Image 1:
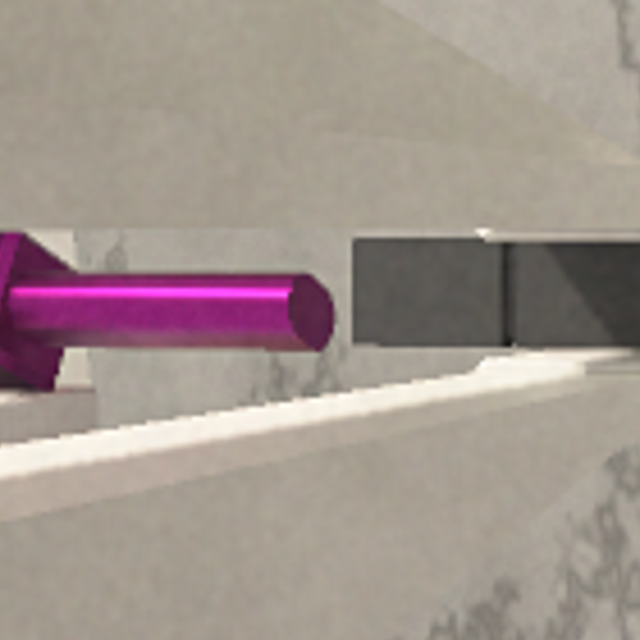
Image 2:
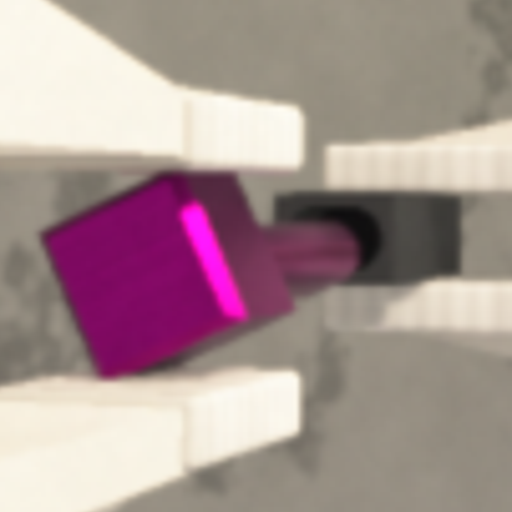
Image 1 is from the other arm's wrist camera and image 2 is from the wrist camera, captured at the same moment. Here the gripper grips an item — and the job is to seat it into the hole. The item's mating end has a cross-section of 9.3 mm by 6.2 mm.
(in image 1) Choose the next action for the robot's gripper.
Tilt the item's tail end 5 deg toward the camera, pivoting on its tip. Twist it 24 deg clockwise, as seen from its tail end. Shift the item 2.0 mm up in the image and 0.6 mm toward the camera. Then guide it straight in.

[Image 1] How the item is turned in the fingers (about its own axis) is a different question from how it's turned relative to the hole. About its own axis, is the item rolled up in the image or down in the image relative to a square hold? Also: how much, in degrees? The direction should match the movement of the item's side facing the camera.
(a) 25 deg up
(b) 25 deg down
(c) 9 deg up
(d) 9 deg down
a
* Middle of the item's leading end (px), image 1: (312, 311)
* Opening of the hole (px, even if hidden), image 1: (376, 290)
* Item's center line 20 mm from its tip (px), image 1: (121, 310)
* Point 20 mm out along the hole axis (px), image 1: (173, 288)
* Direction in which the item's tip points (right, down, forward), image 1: [0.97, -0.01, -0.26]
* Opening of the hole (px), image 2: (333, 239)
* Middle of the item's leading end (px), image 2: (312, 260)
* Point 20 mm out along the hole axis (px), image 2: (282, 241)
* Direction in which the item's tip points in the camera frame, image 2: [0.33, 0.01, 0.94]
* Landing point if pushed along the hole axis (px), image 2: (328, 259)
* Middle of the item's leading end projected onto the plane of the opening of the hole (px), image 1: (378, 312)
